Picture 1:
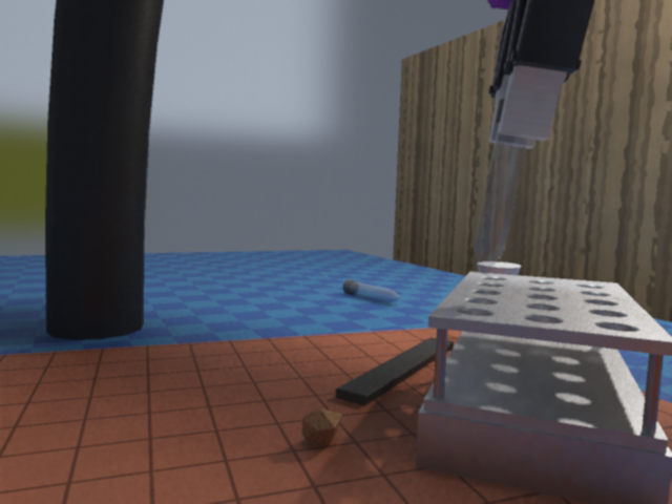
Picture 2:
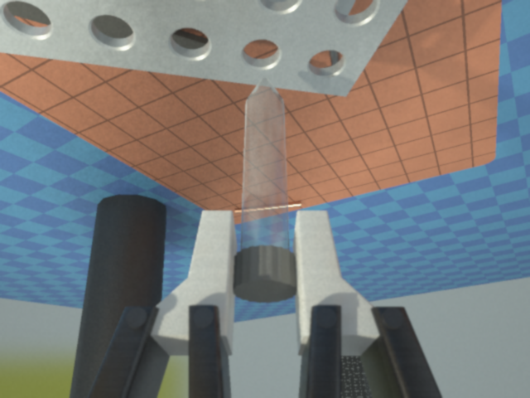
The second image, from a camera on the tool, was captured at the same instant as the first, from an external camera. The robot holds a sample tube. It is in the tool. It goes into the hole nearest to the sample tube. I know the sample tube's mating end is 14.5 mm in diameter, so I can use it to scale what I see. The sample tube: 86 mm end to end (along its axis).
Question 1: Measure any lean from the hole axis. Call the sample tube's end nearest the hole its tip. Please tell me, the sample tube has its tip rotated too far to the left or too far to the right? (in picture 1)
Too far to the left.

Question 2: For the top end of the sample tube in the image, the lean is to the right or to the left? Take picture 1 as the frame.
right

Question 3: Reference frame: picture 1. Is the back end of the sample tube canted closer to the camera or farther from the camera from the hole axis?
farther
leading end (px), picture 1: [483, 273]
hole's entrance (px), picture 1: [481, 300]
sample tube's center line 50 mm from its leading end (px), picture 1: [503, 175]
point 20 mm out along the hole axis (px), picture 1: [483, 261]
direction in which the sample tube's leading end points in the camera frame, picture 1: [-0.18, 0.98, 0.07]
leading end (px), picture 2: [264, 81]
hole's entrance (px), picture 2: [261, 55]
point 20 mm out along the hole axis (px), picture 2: [263, 94]
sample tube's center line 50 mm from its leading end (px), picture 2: [264, 185]
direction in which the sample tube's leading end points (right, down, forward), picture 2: [0.00, -0.84, 0.55]
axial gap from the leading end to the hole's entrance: 14.0 mm
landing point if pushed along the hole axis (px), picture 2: [263, 54]
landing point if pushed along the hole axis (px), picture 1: [482, 301]

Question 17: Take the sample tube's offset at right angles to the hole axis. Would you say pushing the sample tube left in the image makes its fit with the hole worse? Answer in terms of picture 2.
No

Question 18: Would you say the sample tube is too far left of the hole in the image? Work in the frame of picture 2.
No
